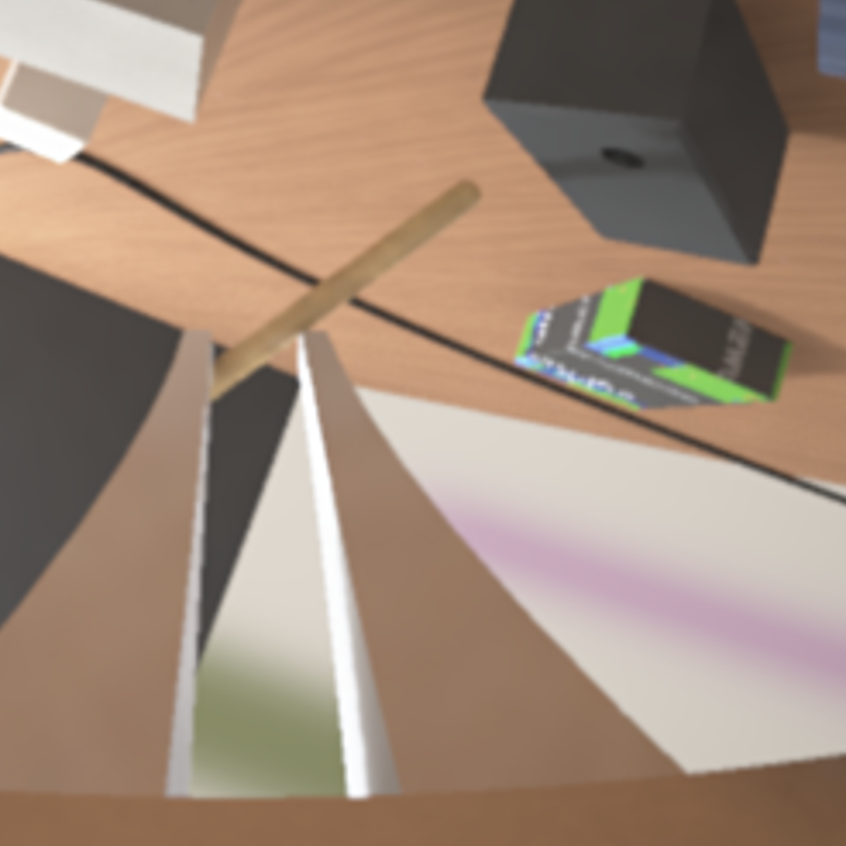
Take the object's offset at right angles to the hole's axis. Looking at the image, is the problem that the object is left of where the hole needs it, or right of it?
It's left of it.

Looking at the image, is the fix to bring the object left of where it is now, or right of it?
The fix is to bring it right.

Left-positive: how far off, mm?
18.5 mm

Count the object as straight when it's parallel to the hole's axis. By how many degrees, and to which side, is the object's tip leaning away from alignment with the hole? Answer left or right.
34 degrees, right

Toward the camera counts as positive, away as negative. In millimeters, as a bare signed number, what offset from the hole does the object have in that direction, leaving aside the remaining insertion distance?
-24.6

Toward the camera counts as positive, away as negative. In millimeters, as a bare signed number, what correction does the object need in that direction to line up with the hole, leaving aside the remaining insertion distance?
24.6
